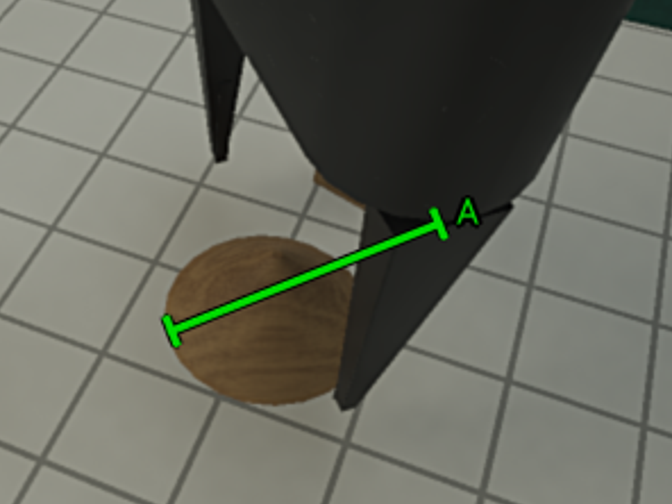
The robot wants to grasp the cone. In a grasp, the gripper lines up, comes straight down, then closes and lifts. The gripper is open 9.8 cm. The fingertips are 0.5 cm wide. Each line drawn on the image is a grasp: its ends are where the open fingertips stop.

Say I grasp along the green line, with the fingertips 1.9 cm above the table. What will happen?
It slips out of the fingers as they lift.
